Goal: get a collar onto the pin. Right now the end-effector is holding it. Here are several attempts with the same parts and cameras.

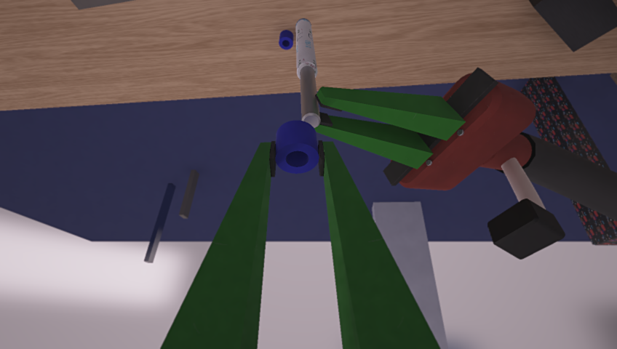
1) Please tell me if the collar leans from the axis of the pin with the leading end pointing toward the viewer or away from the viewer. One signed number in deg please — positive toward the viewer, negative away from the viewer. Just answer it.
4
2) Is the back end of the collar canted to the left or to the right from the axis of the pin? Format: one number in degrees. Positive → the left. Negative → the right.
-1
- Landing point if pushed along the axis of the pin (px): (296, 122)
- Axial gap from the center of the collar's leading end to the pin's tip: 12.6 mm

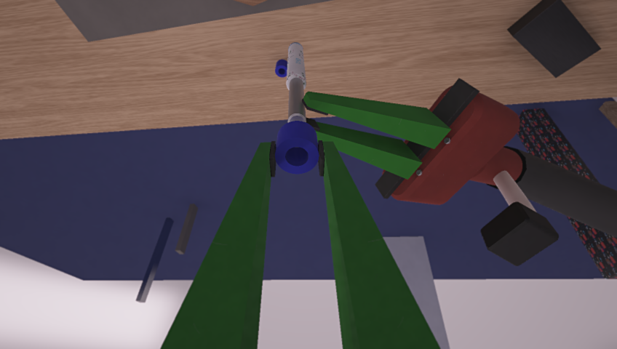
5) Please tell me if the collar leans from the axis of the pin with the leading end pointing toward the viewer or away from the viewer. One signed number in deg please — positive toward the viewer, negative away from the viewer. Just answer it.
0
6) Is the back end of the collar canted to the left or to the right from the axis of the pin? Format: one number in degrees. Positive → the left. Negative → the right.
1
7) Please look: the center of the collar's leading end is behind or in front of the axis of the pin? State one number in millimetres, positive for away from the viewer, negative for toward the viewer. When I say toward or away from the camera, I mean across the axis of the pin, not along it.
1.5
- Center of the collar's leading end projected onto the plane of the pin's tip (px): (297, 124)
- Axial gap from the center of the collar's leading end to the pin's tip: 16.0 mm

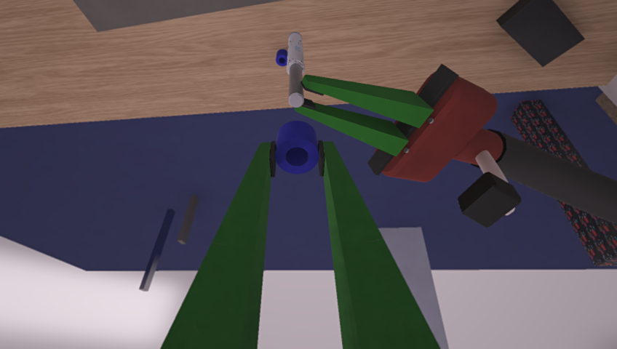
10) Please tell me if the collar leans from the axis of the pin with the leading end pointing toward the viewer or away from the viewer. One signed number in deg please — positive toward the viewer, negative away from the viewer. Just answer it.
0
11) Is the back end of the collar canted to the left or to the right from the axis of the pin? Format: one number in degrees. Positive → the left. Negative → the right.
0
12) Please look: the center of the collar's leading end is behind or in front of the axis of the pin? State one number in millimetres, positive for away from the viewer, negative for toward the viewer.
0.0
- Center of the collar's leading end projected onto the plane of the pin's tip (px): (296, 100)
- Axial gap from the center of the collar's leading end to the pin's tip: 47.7 mm

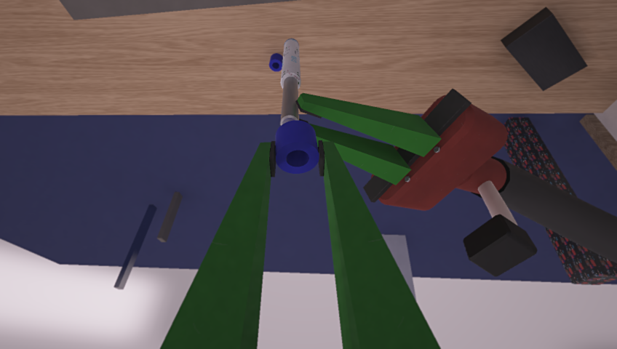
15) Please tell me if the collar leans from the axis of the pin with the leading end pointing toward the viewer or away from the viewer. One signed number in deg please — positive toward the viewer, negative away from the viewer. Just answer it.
8
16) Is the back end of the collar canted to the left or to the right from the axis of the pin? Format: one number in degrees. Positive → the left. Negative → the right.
-3
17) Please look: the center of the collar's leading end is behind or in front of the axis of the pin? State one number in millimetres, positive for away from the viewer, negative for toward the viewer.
-0.1
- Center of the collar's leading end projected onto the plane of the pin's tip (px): (295, 124)
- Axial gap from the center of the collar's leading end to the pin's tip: 13.3 mm
